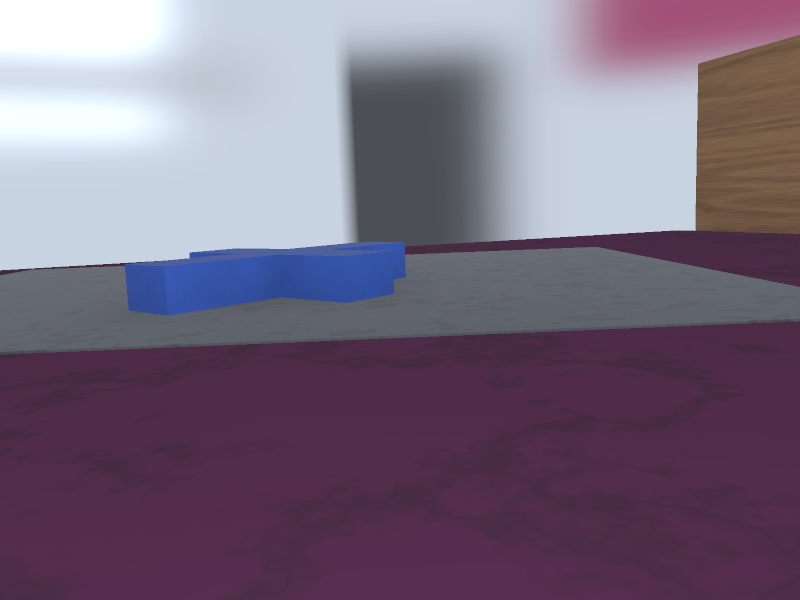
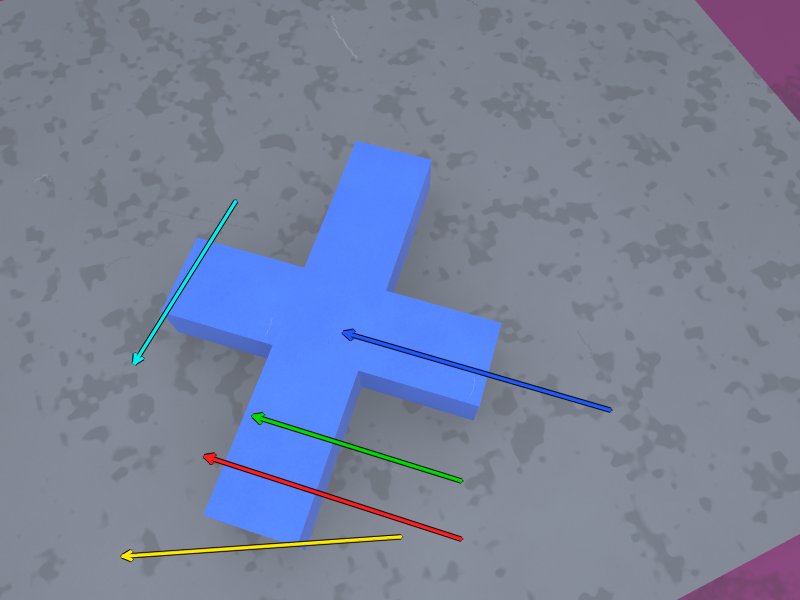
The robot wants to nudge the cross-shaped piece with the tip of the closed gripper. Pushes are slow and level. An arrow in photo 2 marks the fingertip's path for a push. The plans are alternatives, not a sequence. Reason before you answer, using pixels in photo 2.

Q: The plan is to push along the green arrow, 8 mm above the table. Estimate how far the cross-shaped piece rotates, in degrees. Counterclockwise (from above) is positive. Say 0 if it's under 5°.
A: Center of mass: (333, 327)
Path: (461, 480) to (253, 416)
Looking along the push, its line passes 36 mm left of the center of mass.
Pushing on the left turns it clockwise.
Answer: -30

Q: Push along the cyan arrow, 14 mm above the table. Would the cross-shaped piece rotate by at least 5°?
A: Center of mass: (333, 327)
Path: (235, 201) to (134, 362)
Looking along the push, its line passes 53 mm right of the center of mass.
Pushing on the right turns it counterclockwise.
Answer: Yes
